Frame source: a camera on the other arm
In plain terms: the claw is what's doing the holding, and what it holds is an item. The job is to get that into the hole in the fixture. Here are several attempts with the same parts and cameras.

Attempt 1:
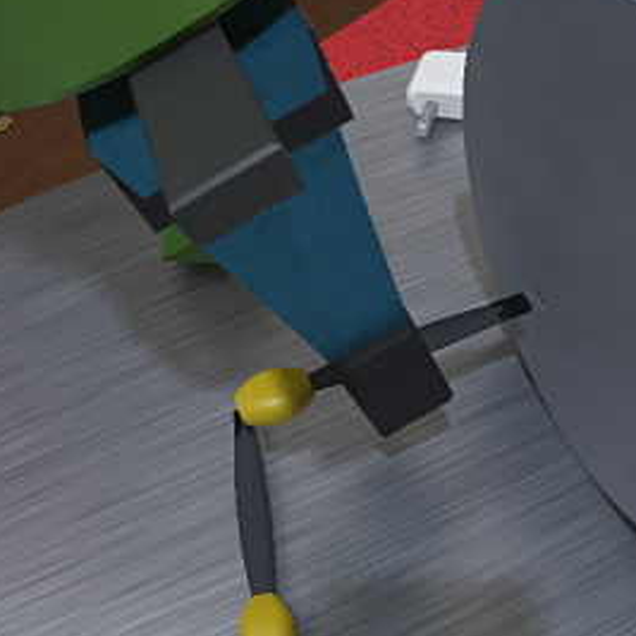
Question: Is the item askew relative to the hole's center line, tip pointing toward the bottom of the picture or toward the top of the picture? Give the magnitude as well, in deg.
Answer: 0°
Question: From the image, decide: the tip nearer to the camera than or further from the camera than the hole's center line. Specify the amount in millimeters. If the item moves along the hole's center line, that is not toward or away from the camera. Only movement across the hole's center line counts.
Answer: 0 mm
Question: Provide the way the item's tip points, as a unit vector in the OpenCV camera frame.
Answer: [0.90, -0.35, 0.26]

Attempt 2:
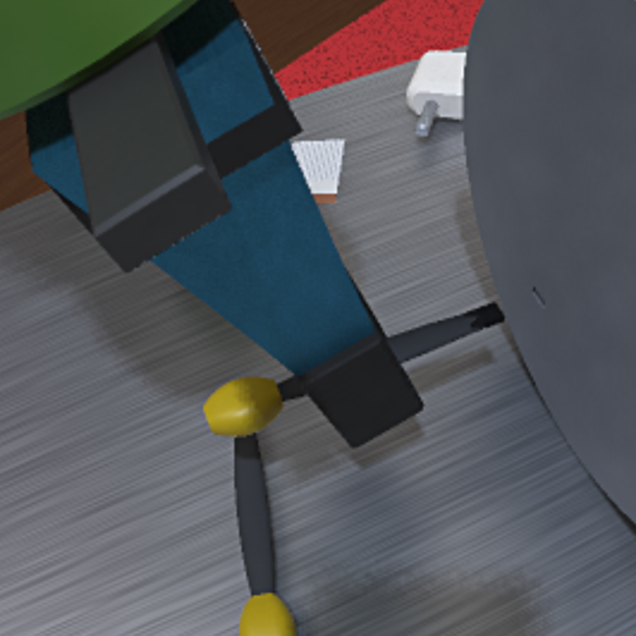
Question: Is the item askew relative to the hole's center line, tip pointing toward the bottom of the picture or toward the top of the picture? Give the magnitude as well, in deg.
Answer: 0°
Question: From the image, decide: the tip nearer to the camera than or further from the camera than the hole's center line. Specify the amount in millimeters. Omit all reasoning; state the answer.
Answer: 0 mm
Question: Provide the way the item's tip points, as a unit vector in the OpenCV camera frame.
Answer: [0.90, -0.35, 0.27]

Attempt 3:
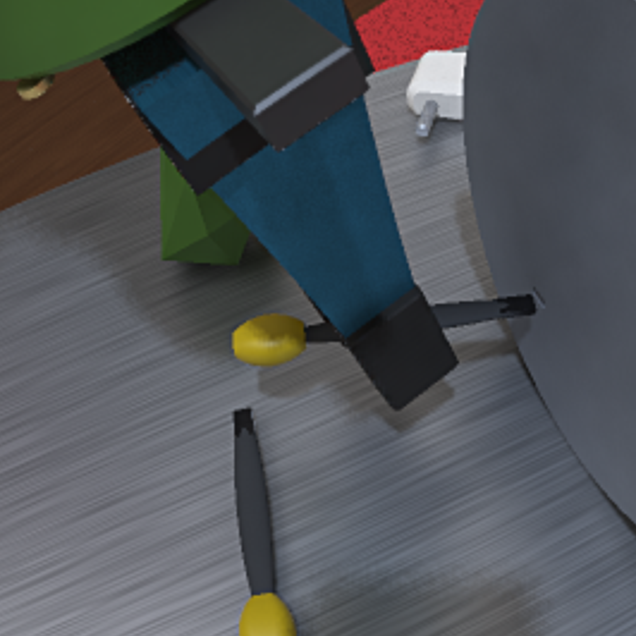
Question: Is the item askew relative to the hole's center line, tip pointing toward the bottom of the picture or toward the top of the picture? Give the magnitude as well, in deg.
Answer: 12° down
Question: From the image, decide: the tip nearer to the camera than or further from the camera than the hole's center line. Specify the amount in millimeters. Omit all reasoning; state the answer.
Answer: 1 mm further
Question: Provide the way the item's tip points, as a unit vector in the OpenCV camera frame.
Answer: [0.98, -0.14, 0.11]

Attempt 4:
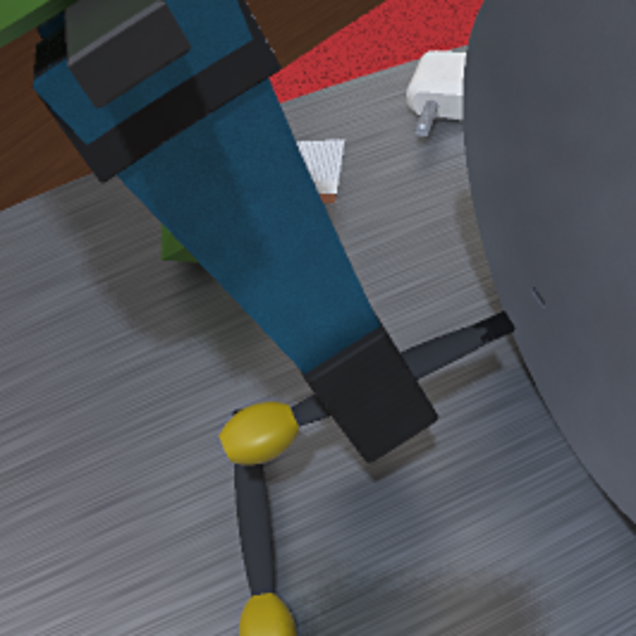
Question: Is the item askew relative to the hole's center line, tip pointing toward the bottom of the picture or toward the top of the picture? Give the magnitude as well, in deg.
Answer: 4° up
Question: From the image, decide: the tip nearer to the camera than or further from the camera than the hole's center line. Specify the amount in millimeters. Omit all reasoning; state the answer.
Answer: 1 mm nearer
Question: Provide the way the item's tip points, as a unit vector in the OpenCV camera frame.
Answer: [0.88, -0.40, 0.25]

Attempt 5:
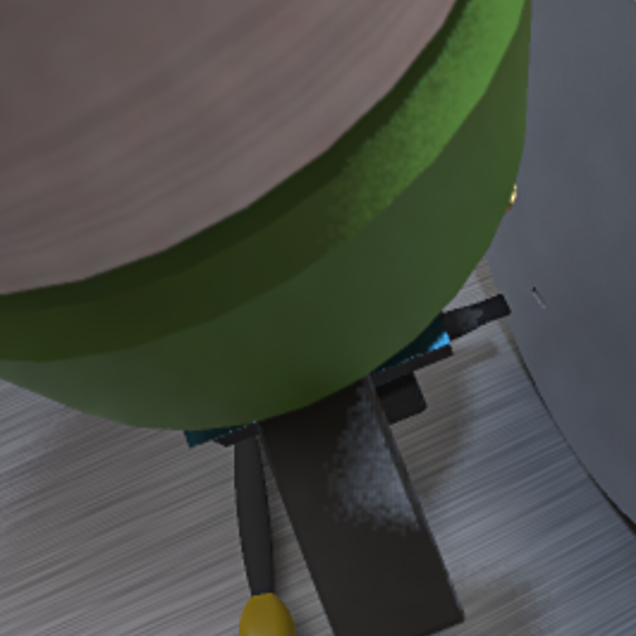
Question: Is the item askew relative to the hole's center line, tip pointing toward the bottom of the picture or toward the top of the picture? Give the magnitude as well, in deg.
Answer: 1° up
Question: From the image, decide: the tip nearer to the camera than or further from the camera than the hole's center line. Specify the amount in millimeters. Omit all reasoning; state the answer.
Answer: 0 mm
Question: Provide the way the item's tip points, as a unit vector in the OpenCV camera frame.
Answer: [0.89, -0.36, 0.26]

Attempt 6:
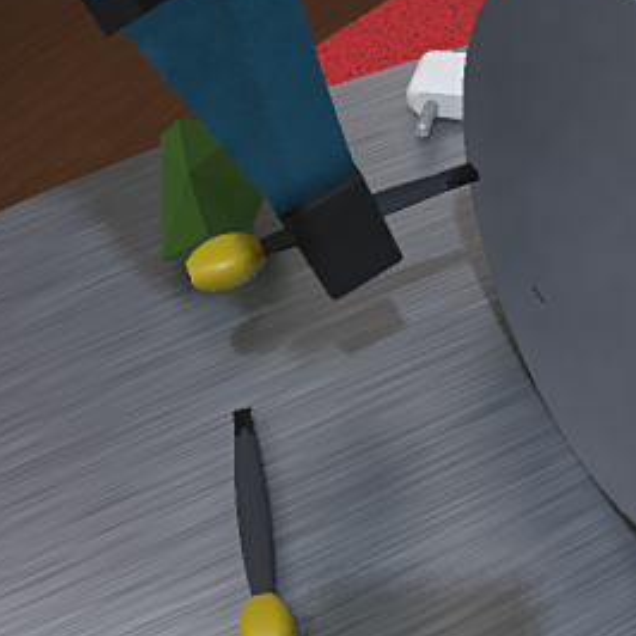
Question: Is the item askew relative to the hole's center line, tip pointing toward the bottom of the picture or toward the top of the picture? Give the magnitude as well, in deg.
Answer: 2° up
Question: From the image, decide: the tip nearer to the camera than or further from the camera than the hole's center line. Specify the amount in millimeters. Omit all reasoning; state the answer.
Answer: 5 mm further
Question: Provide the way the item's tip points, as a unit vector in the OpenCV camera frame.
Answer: [0.88, -0.38, 0.29]

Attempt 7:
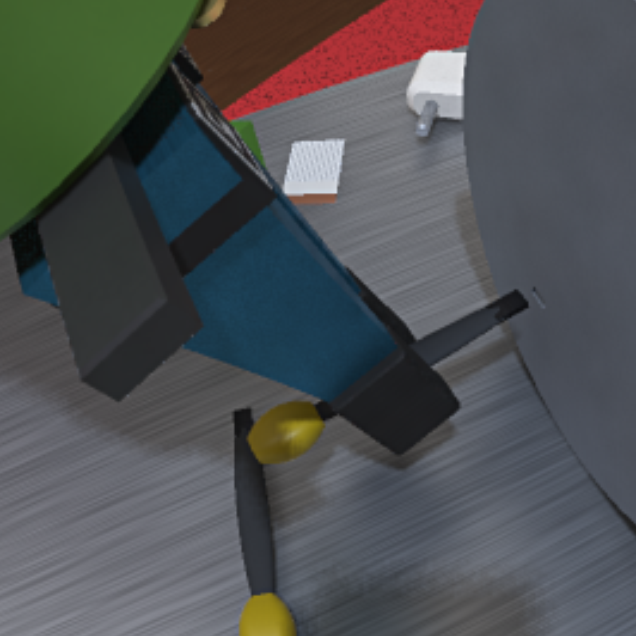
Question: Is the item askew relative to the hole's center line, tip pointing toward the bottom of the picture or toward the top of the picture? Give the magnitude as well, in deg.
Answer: 9° up
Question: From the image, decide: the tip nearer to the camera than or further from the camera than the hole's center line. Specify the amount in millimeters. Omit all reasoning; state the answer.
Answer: 1 mm nearer
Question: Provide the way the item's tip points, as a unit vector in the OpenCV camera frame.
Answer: [0.85, -0.49, 0.17]

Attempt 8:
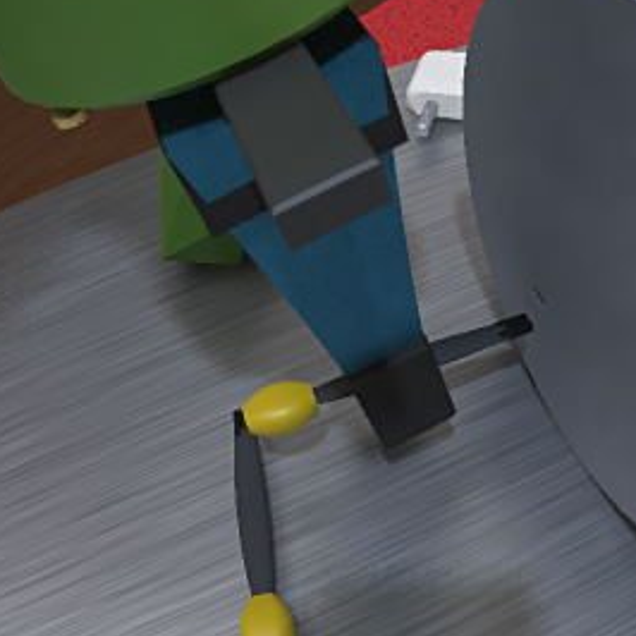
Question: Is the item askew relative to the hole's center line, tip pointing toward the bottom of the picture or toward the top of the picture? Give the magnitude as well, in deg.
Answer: 1° down
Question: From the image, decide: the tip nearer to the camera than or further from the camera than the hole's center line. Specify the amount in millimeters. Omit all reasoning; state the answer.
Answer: 5 mm further
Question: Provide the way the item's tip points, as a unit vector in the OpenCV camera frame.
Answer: [0.92, -0.33, 0.20]
